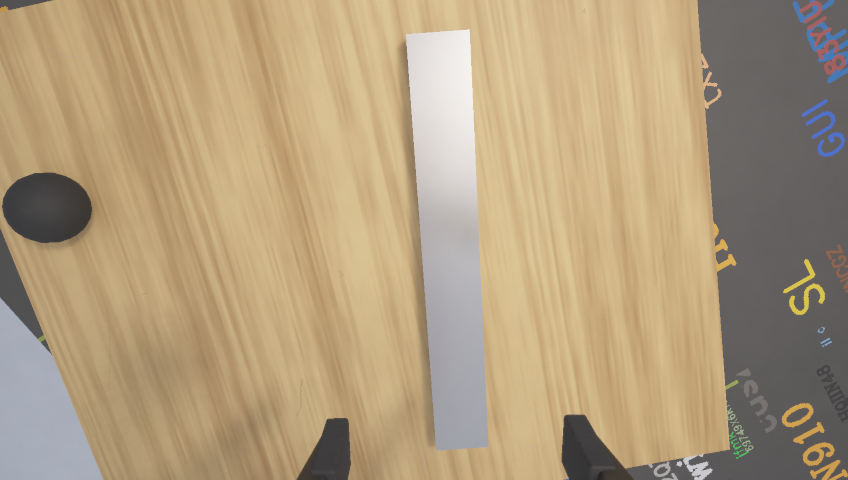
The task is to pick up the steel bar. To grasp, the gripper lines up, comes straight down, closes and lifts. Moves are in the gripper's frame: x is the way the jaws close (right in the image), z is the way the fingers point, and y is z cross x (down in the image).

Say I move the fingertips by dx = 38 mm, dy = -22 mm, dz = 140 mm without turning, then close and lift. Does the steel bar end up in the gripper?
No
